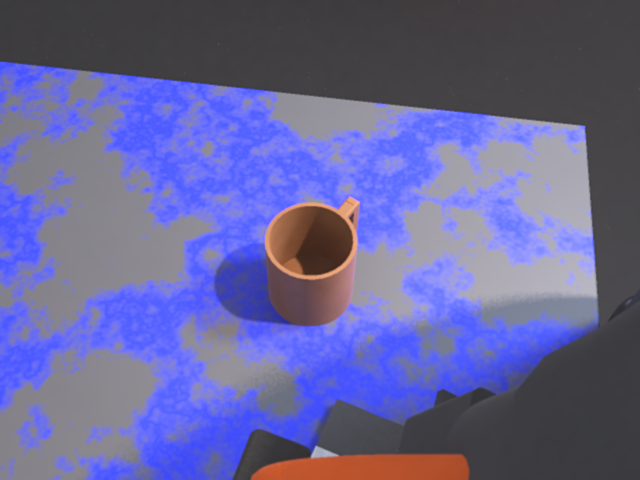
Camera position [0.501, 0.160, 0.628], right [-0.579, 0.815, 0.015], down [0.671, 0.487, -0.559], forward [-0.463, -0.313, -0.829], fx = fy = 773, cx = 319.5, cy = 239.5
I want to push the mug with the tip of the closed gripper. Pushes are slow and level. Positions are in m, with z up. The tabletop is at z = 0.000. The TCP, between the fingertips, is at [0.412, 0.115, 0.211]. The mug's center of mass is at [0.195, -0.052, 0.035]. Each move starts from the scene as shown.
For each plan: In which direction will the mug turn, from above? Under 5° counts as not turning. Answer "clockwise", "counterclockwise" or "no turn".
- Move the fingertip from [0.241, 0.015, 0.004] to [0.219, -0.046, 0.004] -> clockwise
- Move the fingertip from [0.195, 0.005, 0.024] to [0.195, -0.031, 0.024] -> no turn
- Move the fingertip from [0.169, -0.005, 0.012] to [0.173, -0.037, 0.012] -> counterclockwise
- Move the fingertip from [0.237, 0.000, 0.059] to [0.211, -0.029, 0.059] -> no turn
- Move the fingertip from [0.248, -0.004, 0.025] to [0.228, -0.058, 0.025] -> clockwise
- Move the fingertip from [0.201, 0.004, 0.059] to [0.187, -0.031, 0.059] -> counterclockwise
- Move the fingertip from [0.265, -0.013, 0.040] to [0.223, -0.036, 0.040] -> no turn
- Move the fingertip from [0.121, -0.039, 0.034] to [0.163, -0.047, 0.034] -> no turn
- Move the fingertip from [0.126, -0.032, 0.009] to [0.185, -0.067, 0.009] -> counterclockwise
